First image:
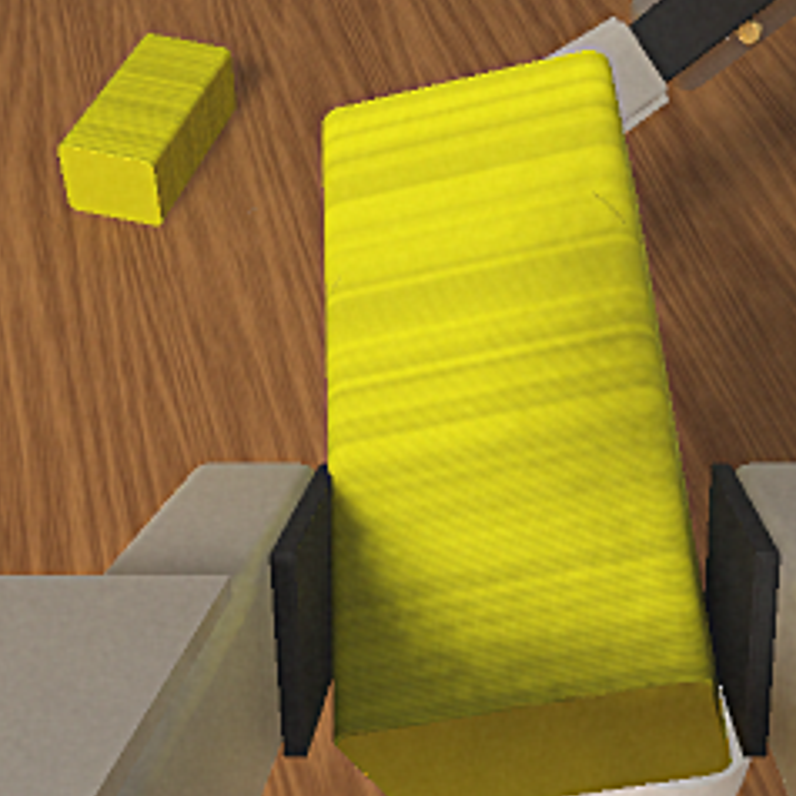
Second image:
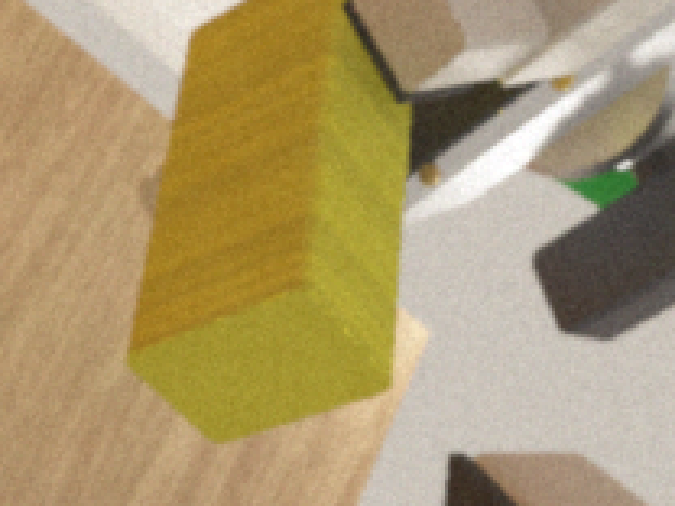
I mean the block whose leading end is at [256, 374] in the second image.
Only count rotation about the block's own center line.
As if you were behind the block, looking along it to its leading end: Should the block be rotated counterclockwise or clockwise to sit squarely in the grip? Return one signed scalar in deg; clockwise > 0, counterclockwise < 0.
12
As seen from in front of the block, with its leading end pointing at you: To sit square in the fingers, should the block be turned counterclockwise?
yes
